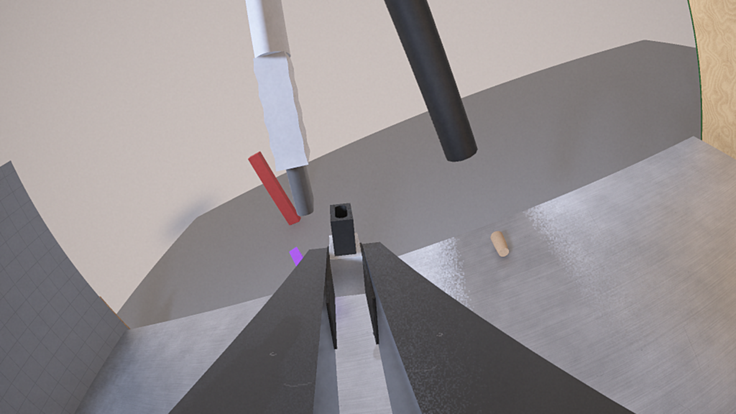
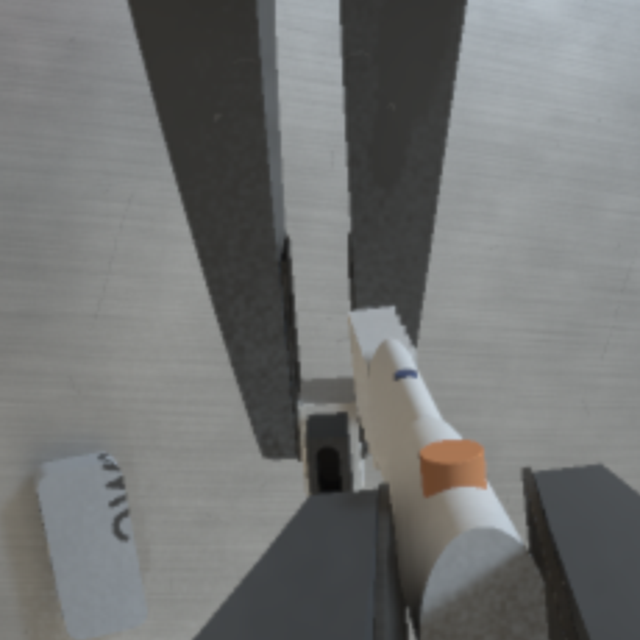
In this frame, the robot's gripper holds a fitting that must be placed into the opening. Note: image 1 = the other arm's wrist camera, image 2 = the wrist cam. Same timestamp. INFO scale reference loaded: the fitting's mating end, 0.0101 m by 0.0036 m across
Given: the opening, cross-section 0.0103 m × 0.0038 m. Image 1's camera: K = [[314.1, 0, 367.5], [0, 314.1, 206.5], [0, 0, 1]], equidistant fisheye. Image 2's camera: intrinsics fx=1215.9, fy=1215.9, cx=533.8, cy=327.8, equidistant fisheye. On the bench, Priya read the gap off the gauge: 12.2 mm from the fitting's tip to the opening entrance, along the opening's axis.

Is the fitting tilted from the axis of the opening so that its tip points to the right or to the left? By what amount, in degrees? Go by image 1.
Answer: 6° right

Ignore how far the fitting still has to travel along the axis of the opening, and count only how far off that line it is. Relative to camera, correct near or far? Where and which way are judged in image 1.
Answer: Far

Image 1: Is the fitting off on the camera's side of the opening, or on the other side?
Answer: the camera's side

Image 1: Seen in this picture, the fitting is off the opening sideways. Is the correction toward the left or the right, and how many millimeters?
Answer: Toward the right, 8.7 mm

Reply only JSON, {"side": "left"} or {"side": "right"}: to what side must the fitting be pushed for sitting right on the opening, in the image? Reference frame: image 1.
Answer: {"side": "right"}
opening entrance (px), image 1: (340, 211)
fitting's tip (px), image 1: (306, 207)
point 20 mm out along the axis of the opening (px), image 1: (334, 147)
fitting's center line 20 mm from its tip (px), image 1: (285, 116)
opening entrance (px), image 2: (329, 477)
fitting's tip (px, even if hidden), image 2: (367, 339)
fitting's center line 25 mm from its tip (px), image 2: (388, 395)
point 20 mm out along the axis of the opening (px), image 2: (326, 530)
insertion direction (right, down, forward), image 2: [-0.14, -0.26, 0.96]
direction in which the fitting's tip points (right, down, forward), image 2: [-0.23, -0.26, 0.94]
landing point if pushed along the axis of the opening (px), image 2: (366, 317)
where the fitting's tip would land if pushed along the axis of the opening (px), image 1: (313, 255)

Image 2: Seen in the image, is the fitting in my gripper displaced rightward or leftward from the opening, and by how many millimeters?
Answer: Rightward, 5.1 mm

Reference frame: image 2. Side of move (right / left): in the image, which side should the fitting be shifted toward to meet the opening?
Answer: Left
